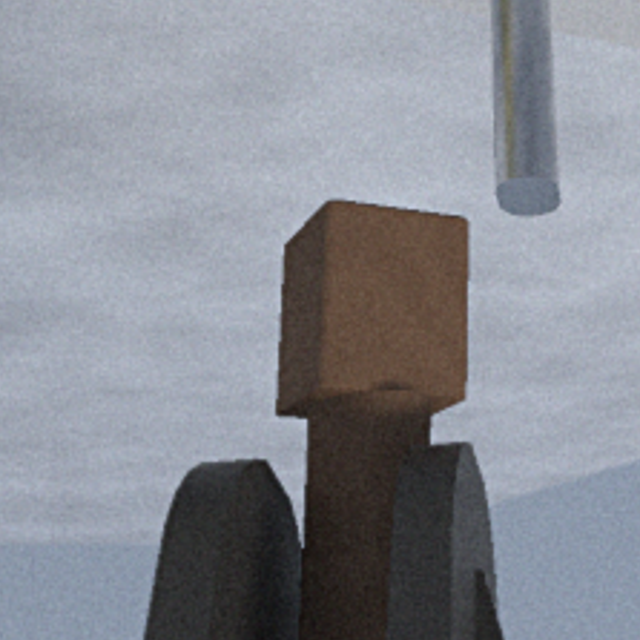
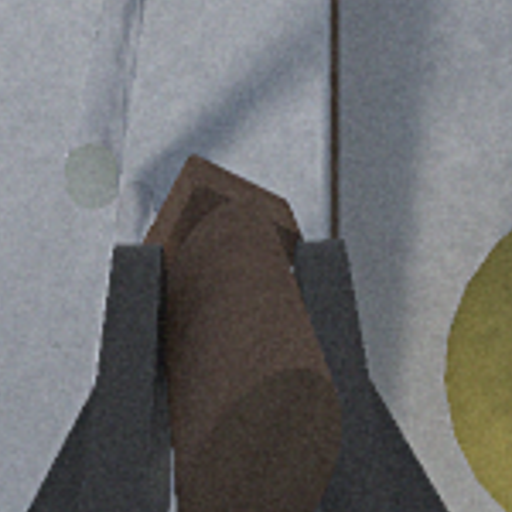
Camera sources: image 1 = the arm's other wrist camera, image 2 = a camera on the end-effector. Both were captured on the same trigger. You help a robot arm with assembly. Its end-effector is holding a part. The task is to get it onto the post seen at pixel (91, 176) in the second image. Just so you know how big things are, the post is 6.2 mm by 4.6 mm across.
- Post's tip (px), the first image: (528, 197)
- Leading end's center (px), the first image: (374, 230)
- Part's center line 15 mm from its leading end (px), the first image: (367, 444)
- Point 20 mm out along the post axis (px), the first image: (539, 458)
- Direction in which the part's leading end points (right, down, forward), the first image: [-0.03, -0.97, 0.26]
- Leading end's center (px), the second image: (210, 234)
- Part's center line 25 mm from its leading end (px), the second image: (228, 320)
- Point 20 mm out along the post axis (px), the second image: (73, 272)
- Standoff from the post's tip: 4 mm
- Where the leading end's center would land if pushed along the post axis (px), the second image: (210, 217)
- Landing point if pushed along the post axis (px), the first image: (375, 181)
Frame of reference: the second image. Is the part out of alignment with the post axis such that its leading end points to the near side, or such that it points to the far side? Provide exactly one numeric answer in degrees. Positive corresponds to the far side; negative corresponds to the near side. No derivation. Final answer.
9.4
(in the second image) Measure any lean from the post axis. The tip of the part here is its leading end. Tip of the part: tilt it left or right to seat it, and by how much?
Right by 2.1°
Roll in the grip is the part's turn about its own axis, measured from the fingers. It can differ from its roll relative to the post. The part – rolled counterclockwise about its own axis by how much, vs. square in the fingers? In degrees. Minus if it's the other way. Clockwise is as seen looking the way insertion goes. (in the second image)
-29.3
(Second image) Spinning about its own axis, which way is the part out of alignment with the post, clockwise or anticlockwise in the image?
It's out clockwise.
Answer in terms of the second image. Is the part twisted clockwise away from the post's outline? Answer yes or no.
Yes
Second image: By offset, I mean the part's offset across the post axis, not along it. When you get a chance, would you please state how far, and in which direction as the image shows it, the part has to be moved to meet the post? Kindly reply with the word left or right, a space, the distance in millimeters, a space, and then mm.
left 11 mm
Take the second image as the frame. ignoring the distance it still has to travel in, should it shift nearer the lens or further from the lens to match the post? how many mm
nearer the lens, 3 mm
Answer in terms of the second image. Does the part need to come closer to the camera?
Yes.
